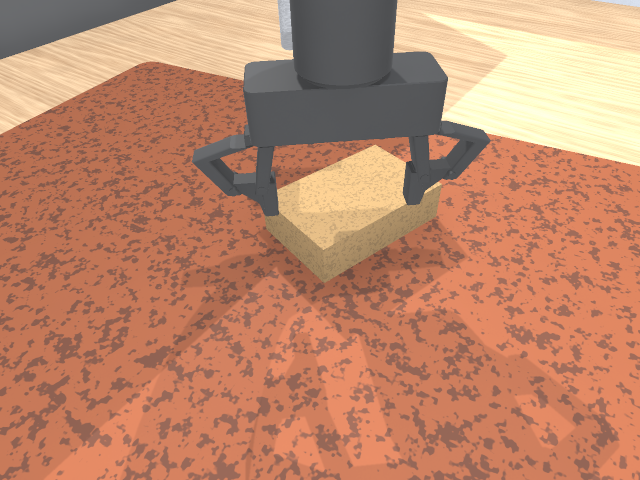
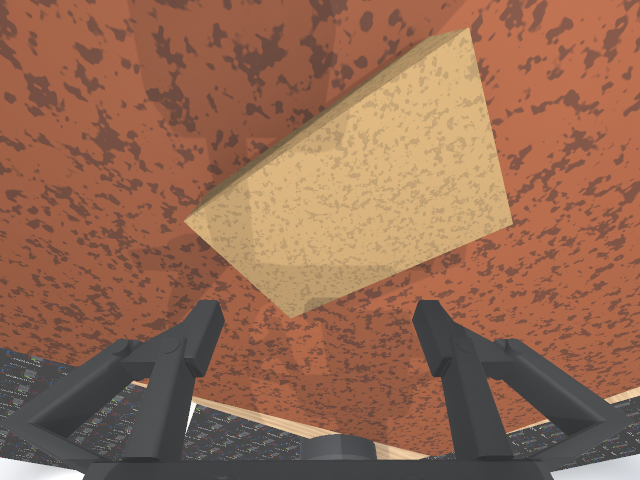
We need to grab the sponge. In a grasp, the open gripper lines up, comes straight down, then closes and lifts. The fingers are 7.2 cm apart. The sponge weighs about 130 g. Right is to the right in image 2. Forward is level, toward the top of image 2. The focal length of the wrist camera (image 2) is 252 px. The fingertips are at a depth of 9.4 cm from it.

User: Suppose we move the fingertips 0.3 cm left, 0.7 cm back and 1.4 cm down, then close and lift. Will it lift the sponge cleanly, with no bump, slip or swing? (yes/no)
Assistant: no

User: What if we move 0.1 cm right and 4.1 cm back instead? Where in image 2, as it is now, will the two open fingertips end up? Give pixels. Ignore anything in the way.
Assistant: (243, 368) and (396, 368)

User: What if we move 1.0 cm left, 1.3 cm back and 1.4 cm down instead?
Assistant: (216, 304) and (376, 304)

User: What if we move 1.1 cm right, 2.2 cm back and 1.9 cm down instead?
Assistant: (266, 308) and (413, 307)

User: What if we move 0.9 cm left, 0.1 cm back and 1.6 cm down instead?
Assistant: (213, 281) and (381, 281)

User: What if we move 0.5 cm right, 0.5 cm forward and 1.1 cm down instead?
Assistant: (241, 280) and (421, 280)

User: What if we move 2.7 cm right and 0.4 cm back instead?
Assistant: (296, 317) and (483, 316)

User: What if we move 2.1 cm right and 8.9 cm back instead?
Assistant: (292, 411) and (416, 411)
